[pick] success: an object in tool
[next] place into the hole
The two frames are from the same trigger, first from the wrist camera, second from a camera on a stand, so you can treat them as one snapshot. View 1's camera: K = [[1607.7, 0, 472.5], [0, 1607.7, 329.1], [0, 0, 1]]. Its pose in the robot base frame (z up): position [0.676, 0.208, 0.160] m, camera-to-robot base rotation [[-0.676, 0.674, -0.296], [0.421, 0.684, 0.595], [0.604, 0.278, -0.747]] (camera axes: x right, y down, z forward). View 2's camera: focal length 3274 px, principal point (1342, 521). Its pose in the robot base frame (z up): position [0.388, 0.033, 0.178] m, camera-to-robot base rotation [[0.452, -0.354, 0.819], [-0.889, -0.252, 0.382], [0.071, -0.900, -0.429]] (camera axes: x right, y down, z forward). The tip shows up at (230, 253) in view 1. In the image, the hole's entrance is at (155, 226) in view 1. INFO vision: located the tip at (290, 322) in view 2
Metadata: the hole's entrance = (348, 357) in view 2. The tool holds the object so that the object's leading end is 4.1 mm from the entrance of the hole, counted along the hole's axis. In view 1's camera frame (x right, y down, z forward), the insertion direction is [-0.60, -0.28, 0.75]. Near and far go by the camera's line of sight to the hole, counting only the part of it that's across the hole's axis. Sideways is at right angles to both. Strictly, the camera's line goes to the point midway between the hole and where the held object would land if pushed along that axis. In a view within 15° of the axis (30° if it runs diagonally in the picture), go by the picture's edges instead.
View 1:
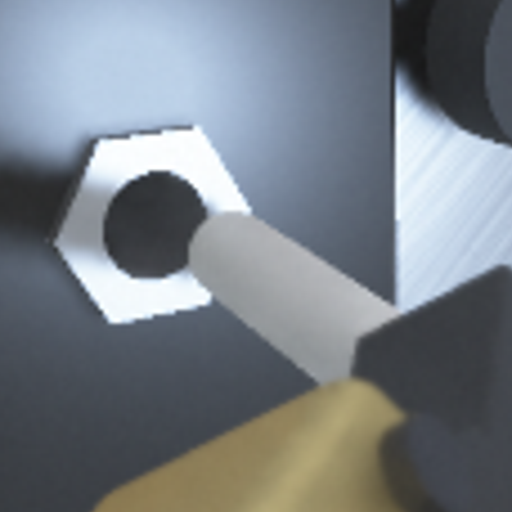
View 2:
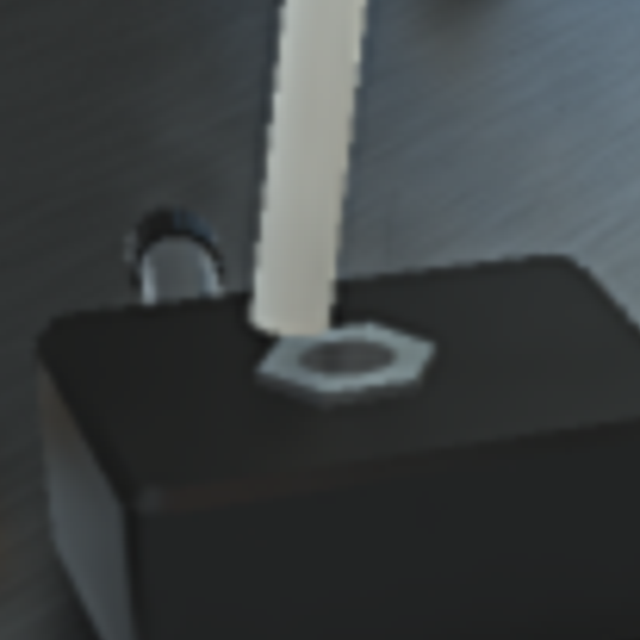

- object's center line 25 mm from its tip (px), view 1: (337, 331)
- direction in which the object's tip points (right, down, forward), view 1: [-0.47, -0.29, 0.83]
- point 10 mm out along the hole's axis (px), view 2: (342, 274)
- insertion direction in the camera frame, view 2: [-0.07, 0.90, 0.43]
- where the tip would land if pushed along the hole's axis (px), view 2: (292, 355)
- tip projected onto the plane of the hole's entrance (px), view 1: (209, 243)
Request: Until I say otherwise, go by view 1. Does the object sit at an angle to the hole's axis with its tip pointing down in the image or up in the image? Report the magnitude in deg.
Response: up, 4.2 degrees
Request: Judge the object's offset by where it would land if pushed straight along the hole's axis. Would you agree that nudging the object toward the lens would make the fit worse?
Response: No
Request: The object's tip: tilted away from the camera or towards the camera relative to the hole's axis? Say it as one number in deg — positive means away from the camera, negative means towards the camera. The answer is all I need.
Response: 8.3
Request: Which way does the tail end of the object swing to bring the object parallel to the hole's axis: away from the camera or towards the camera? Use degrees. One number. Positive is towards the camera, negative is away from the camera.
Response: -8.3
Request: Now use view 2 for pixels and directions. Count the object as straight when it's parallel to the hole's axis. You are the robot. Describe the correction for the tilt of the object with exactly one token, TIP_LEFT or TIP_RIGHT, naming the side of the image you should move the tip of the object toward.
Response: TIP_RIGHT
